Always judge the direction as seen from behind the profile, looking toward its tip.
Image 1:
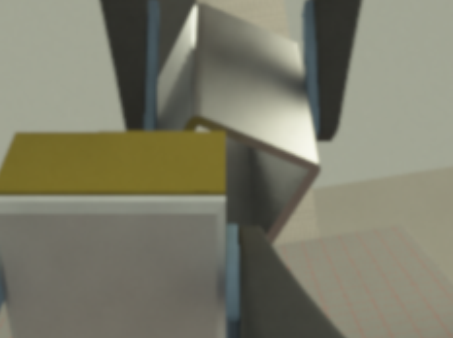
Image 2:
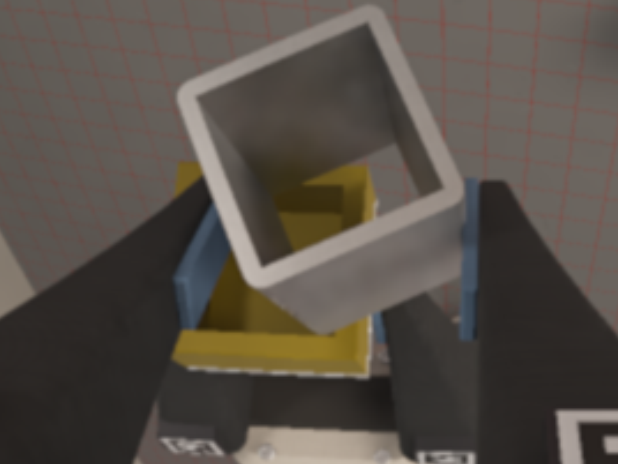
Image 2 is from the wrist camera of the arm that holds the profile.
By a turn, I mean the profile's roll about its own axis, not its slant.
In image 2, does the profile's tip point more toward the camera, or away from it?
Away
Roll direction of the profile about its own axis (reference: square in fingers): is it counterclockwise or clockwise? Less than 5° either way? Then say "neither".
Counterclockwise
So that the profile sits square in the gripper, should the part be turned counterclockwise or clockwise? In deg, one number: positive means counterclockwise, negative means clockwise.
-25
